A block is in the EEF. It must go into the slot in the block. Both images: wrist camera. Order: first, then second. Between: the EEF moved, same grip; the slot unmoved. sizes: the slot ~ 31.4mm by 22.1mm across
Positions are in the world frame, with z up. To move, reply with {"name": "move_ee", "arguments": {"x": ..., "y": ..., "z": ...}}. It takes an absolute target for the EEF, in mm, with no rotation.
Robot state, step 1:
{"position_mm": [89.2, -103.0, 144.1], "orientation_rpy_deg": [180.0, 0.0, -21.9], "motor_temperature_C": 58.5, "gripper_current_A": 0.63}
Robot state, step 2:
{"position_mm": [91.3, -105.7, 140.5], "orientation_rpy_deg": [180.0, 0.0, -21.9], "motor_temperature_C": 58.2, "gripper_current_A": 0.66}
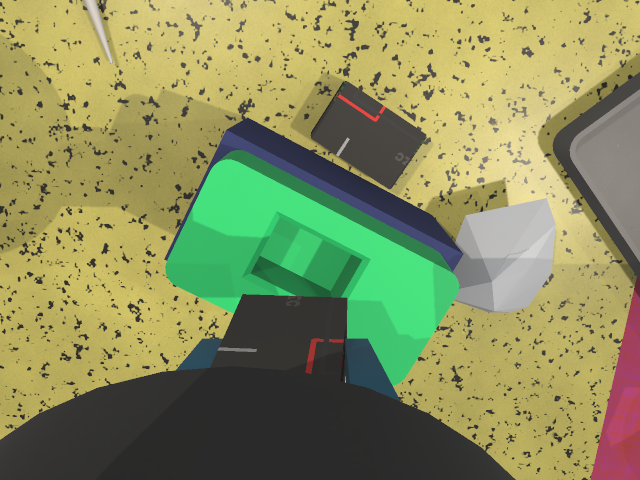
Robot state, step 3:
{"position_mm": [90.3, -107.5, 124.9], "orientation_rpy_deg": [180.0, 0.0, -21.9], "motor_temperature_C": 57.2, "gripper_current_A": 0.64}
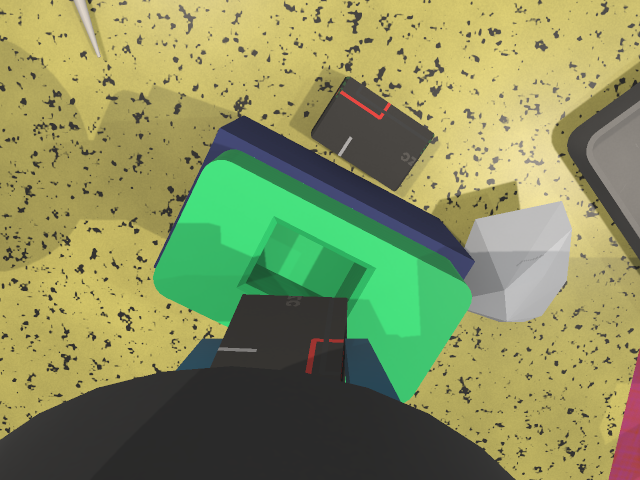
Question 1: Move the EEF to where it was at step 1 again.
{"name": "move_ee", "arguments": {"x": 89.2, "y": -103.0, "z": 144.1}}
